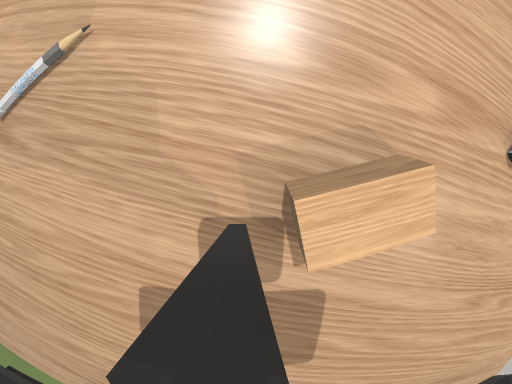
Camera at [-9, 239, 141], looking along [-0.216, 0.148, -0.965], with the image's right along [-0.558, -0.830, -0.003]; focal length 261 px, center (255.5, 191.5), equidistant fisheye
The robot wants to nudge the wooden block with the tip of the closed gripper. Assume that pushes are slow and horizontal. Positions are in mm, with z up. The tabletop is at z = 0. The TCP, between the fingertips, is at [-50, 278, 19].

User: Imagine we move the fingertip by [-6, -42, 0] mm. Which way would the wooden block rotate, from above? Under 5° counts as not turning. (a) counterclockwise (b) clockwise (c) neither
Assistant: b

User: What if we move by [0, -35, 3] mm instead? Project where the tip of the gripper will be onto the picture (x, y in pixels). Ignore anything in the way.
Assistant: [297, 200]

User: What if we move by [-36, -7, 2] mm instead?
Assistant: [286, 279]

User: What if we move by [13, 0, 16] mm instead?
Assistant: [218, 228]
